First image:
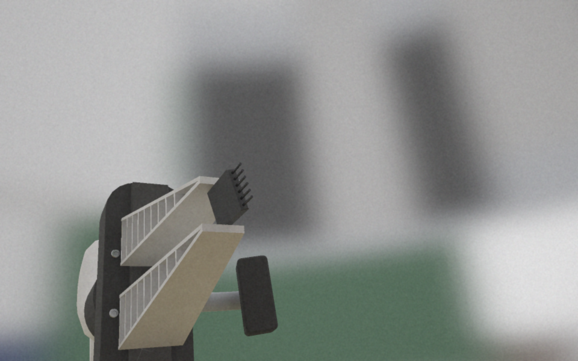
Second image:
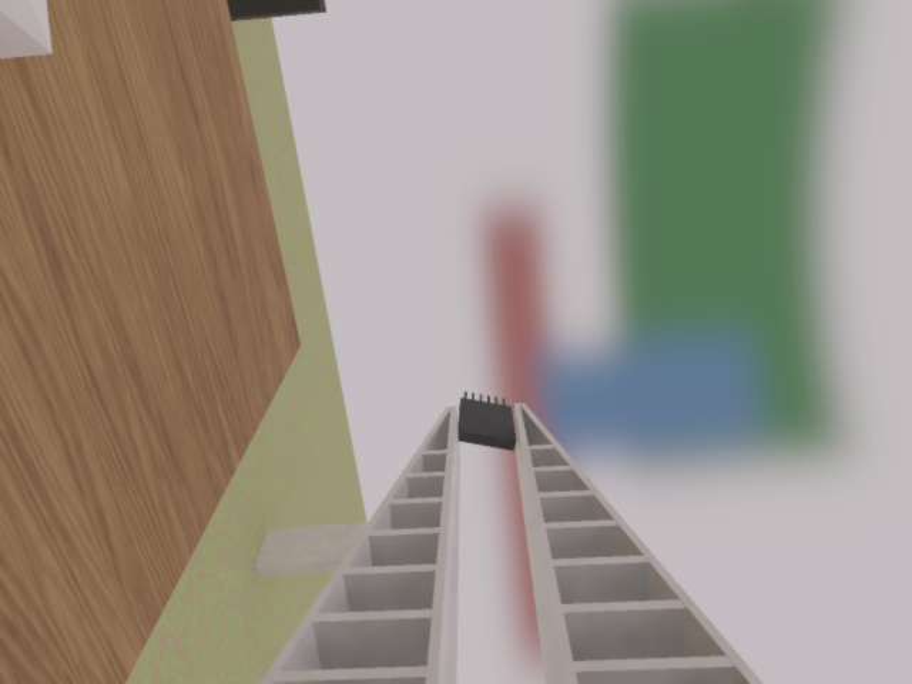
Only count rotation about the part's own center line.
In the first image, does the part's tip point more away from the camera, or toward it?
toward
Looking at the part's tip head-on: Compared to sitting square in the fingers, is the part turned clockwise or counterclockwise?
counterclockwise
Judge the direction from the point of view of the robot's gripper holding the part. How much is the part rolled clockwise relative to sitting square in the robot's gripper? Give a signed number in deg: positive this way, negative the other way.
15
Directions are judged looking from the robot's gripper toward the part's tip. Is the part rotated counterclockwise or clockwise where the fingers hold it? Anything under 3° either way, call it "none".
clockwise
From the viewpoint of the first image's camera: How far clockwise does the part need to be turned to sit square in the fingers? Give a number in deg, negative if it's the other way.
15
